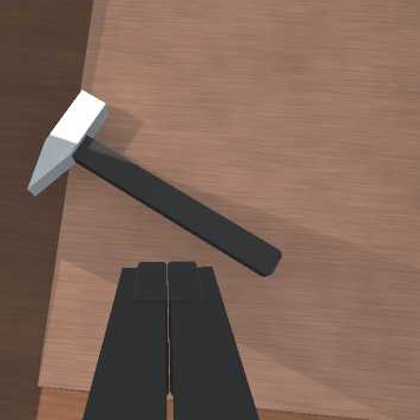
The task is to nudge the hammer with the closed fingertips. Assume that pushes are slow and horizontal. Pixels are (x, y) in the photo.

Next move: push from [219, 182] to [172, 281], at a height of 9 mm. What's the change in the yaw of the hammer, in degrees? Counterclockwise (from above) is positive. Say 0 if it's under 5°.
-35

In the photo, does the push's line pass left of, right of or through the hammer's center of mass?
Right of it
